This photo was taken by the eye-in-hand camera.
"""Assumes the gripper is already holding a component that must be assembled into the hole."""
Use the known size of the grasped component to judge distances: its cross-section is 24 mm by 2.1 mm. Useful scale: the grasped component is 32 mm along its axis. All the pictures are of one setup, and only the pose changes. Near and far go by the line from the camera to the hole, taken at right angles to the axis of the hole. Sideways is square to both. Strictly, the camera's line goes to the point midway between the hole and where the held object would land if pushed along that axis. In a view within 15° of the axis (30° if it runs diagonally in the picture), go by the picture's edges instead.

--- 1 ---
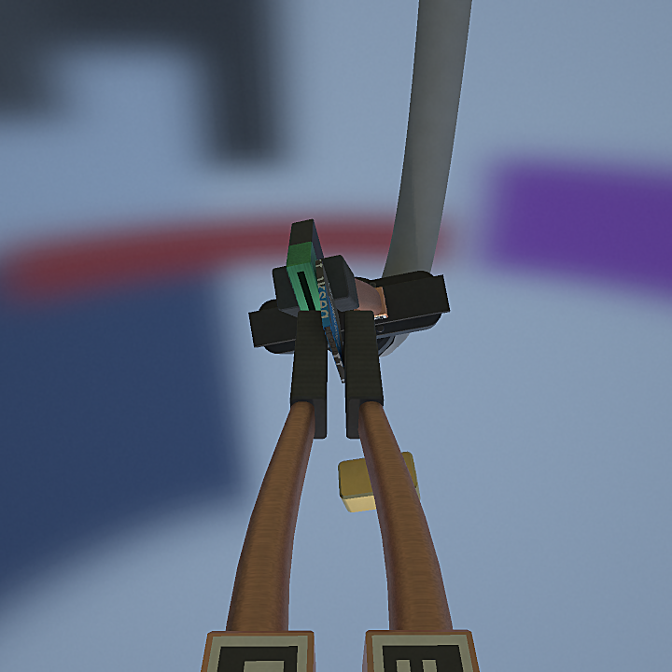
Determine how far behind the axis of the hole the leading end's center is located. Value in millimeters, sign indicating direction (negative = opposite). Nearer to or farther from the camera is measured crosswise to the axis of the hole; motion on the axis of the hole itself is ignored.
-6.5
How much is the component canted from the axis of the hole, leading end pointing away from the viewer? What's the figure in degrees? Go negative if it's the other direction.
-4
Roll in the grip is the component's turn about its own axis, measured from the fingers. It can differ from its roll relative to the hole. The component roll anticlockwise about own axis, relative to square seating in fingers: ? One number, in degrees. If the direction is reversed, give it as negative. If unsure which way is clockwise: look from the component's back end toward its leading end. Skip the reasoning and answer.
13
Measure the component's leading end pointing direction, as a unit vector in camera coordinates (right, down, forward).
[-0.10, -0.67, 0.73]

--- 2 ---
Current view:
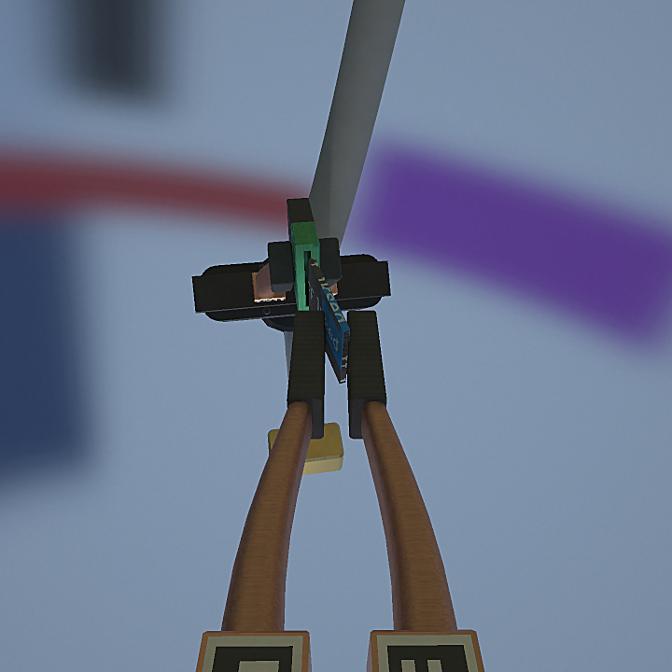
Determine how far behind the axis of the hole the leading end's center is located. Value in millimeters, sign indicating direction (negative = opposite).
-6.4
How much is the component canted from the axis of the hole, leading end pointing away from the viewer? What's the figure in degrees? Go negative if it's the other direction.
-7
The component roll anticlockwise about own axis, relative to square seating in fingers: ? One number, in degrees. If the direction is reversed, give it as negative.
-2
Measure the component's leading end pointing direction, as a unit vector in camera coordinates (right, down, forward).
[-0.33, -0.71, 0.62]

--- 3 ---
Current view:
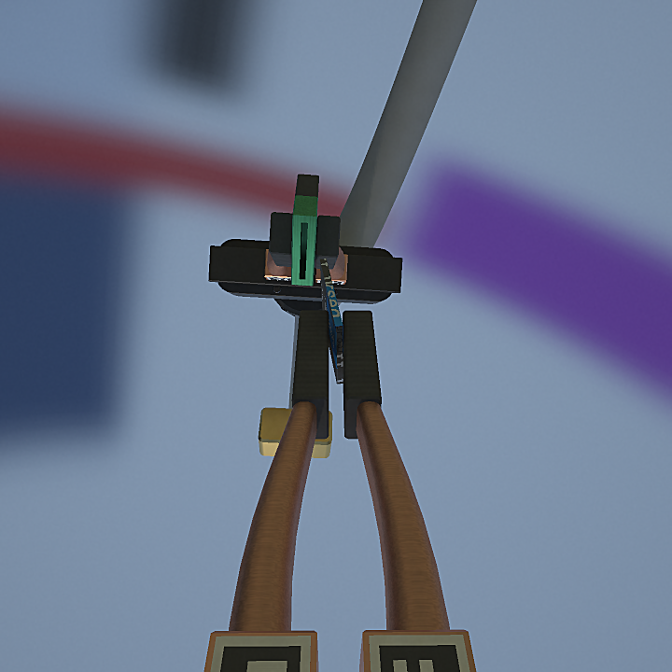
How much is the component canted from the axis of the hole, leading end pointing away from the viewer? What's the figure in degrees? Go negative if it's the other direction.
0
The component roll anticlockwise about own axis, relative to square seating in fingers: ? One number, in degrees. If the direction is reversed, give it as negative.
1
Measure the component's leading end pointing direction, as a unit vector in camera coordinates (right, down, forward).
[-0.15, -0.68, 0.72]

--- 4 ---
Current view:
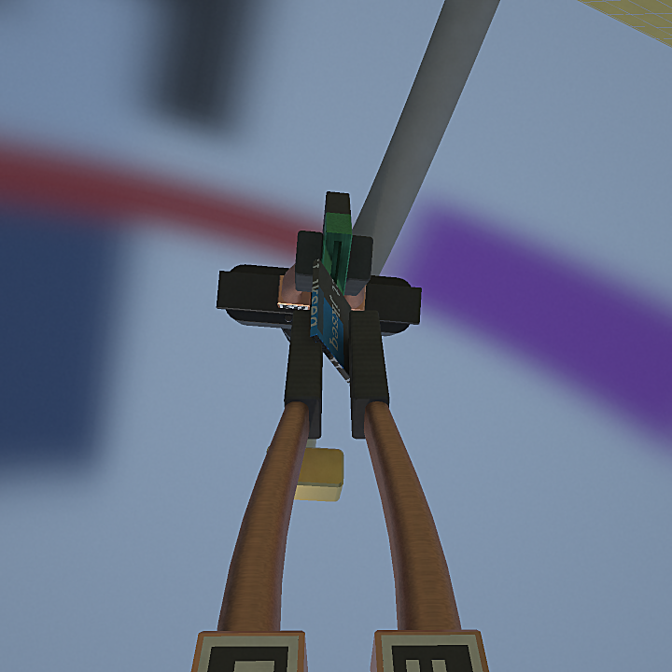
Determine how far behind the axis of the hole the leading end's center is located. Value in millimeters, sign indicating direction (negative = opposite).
2.6
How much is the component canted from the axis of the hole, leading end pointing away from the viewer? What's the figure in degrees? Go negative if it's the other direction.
-10
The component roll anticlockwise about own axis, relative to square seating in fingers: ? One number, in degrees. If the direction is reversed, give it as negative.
26
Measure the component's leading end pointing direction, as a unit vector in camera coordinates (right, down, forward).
[0.00, -0.74, 0.67]

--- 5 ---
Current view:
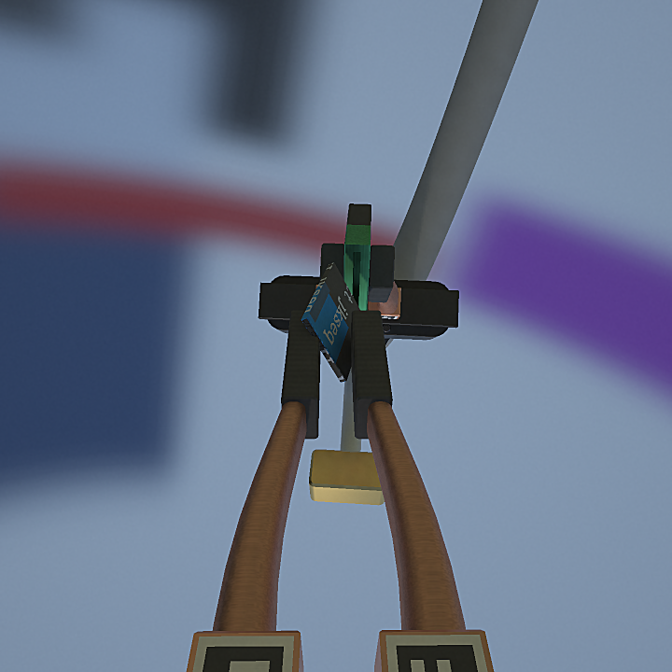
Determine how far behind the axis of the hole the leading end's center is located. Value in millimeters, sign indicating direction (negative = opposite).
0.3
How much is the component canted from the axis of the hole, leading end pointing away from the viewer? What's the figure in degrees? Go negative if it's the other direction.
0
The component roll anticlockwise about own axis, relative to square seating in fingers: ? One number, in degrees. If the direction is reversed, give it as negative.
28
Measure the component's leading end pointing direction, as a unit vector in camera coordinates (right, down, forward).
[0.23, -0.59, 0.77]

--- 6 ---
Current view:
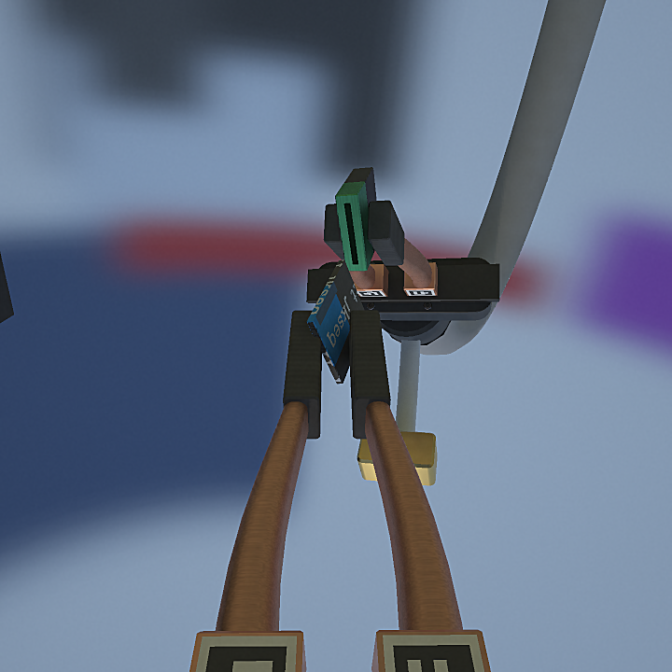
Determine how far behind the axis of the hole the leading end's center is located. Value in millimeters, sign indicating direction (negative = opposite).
4.0
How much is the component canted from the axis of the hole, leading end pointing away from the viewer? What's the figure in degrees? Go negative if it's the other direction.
-7
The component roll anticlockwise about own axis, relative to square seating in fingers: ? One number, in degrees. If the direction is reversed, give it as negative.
21
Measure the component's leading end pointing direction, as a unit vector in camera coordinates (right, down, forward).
[0.28, -0.64, 0.72]

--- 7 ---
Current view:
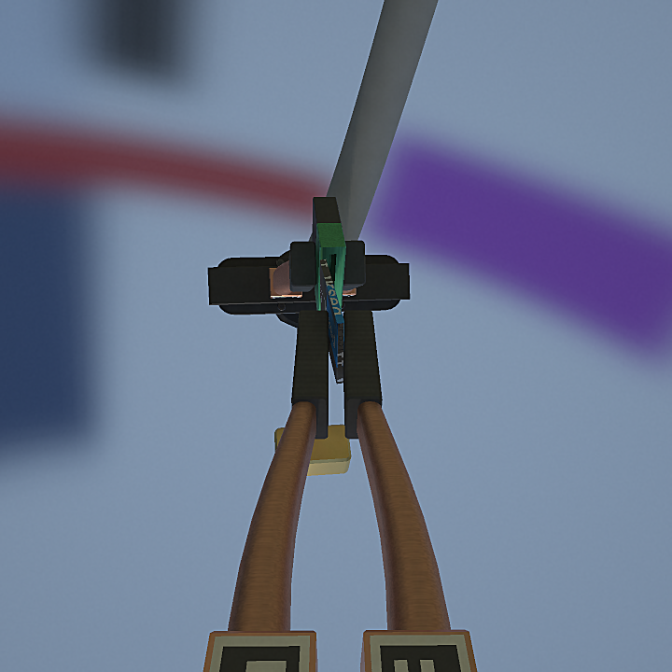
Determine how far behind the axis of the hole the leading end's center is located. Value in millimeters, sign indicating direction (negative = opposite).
-0.9
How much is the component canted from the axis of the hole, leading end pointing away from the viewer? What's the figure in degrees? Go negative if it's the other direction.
2
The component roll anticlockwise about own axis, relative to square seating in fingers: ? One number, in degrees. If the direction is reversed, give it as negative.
0
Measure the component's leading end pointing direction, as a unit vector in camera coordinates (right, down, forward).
[-0.17, -0.65, 0.74]

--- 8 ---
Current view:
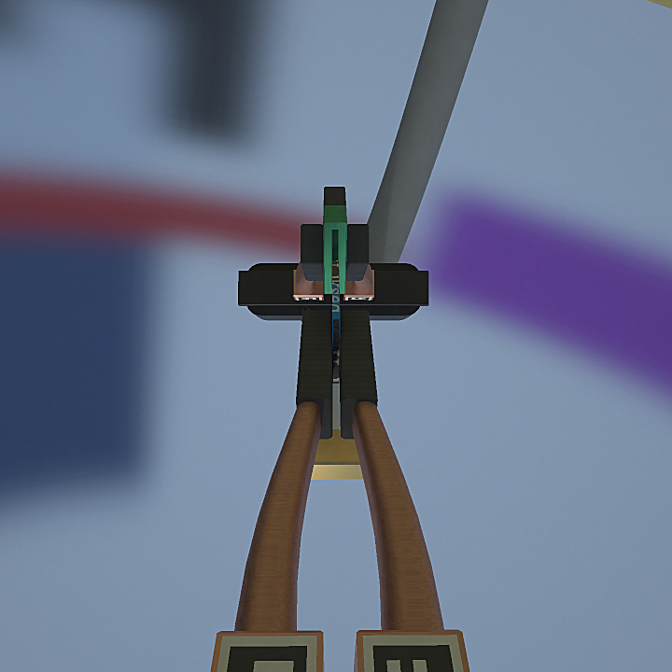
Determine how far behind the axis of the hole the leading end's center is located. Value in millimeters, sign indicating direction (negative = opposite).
0.0
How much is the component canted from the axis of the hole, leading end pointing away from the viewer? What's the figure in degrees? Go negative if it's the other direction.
0
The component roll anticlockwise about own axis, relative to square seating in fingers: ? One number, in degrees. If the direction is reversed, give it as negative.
0
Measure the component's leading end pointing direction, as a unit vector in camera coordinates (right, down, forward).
[-0.01, -0.62, 0.79]
